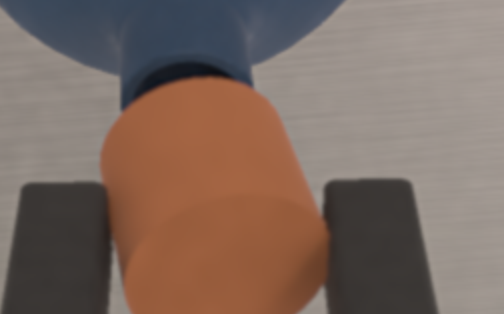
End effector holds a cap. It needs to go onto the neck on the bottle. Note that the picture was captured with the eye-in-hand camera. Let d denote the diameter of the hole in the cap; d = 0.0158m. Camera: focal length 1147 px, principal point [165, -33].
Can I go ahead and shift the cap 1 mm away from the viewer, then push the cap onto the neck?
No. Tilt the cap's tail end 9° to the left and 3° away from the viewer, pivoting on its leading end. Then make that move, and guide it straight on.
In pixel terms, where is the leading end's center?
[192, 152]
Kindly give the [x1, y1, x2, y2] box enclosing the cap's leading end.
[99, 76, 283, 221]
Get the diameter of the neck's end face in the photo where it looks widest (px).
136
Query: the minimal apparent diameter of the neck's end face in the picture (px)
100
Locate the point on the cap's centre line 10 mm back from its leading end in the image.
[212, 218]
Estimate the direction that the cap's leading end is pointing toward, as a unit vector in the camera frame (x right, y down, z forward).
[-0.18, -0.53, 0.83]
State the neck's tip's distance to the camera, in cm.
13.0 cm
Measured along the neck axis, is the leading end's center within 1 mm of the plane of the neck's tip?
no
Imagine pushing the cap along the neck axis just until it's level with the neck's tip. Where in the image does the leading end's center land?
[188, 96]
